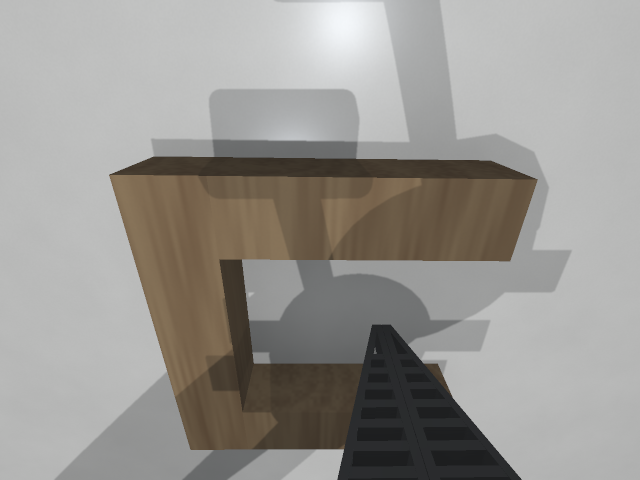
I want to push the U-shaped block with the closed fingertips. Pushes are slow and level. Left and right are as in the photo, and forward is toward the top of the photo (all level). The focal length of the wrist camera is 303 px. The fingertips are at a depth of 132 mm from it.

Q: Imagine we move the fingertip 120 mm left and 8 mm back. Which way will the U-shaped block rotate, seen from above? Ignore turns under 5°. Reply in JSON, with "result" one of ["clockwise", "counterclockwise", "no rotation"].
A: {"result": "no rotation"}

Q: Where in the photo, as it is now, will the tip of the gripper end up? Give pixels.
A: [107, 347]

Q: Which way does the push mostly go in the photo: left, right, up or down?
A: left

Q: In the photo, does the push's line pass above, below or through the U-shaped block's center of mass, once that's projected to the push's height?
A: Through it
